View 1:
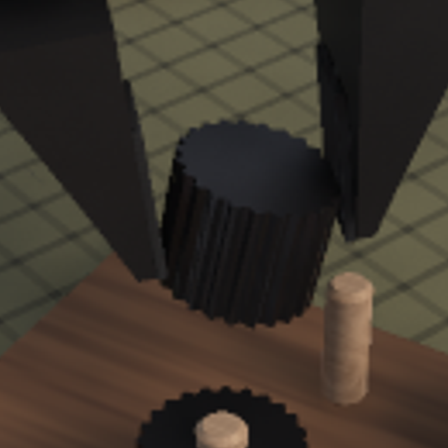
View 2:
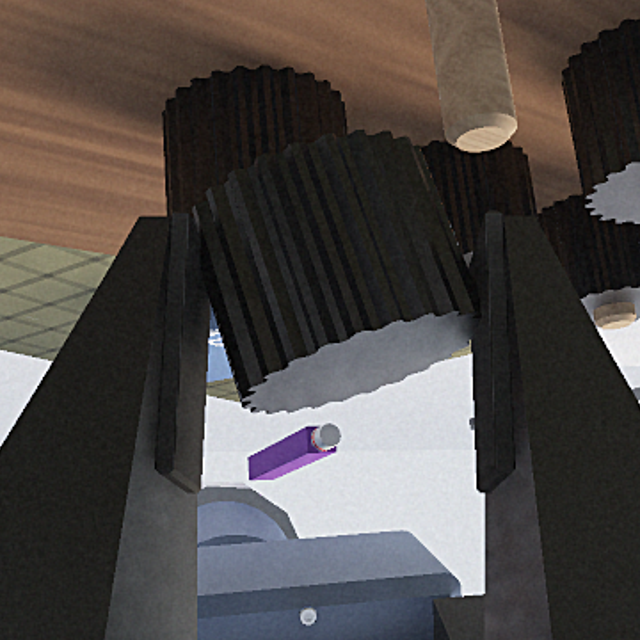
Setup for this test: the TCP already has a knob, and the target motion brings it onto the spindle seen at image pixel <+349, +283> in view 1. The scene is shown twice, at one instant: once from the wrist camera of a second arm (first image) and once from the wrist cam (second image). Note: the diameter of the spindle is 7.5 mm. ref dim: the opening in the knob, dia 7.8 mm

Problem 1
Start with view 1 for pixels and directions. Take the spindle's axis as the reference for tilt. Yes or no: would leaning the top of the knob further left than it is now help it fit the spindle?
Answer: yes

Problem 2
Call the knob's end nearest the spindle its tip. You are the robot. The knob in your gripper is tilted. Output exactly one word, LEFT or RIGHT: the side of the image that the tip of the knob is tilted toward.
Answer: LEFT

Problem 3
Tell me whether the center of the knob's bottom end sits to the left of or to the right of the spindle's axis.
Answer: Left

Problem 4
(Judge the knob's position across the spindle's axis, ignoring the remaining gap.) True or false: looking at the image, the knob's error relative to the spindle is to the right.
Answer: False

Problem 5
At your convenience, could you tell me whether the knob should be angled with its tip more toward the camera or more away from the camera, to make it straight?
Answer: Away

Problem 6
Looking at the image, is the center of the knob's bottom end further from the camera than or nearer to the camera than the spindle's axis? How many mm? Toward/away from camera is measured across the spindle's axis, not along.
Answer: Nearer, 4.7 mm
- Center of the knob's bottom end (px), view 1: [234, 277]
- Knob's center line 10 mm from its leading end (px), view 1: [247, 220]
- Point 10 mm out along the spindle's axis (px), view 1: [352, 227]
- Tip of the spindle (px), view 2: [482, 139]
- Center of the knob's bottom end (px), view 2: [307, 197]
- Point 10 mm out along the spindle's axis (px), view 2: [496, 229]
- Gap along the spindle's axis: 4.0 mm
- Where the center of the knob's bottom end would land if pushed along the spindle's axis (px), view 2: [304, 161]
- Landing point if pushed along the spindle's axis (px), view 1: [234, 299]
